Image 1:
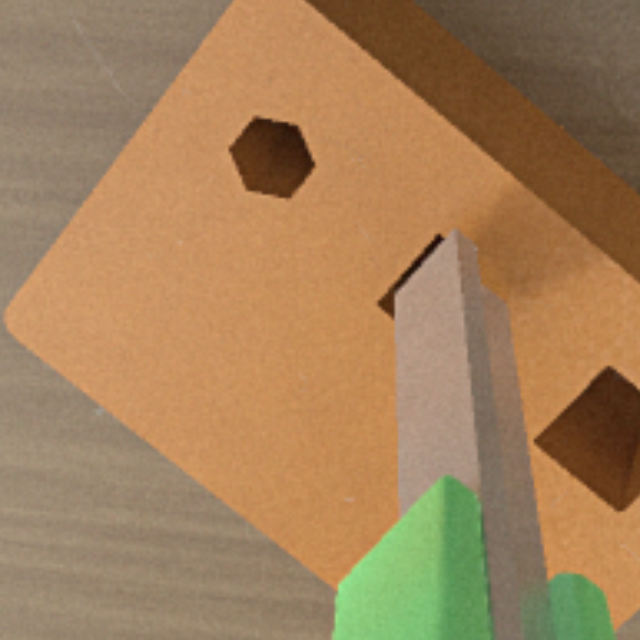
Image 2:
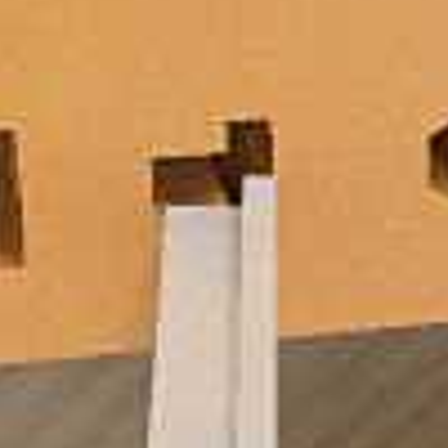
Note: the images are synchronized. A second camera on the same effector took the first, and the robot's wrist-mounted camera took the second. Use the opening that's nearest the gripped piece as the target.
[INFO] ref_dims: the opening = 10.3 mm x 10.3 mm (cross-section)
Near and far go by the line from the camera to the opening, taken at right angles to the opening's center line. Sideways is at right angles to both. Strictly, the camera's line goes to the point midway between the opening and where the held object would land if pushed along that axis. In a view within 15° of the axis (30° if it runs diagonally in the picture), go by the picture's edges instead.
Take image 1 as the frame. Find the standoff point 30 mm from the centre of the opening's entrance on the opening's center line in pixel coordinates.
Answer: [381, 436]
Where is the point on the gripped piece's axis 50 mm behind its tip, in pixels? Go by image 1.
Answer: [482, 524]
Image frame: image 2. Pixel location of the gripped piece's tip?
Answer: [221, 223]
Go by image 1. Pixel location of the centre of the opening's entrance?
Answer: [446, 302]
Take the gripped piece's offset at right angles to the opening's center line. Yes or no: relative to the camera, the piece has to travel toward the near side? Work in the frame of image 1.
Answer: No
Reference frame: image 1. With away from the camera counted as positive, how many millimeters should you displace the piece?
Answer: 3 mm
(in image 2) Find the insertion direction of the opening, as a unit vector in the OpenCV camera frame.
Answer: [-0.15, -0.32, 0.93]
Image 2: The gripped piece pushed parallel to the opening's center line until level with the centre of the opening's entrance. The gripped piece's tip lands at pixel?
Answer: [218, 215]
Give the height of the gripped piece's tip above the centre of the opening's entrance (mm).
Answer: 2 mm
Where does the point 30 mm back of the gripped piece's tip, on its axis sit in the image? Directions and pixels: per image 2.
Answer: [214, 410]
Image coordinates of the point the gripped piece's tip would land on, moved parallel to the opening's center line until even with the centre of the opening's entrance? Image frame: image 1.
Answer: [463, 279]
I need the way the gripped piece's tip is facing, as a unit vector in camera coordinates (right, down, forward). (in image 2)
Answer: [0.00, -0.48, 0.88]
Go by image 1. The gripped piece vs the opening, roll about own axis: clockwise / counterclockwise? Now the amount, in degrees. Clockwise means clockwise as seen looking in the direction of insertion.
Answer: clockwise, 2°
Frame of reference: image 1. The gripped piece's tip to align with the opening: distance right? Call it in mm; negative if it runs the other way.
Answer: -1
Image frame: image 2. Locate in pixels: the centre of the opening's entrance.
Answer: [213, 181]
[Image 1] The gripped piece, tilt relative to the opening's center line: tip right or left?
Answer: left
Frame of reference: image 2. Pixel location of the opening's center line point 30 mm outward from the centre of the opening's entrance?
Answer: [264, 299]
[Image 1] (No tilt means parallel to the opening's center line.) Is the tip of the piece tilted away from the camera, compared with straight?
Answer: Yes
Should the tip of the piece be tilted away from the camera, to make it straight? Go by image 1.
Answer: No
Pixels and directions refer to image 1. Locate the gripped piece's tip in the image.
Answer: [459, 288]
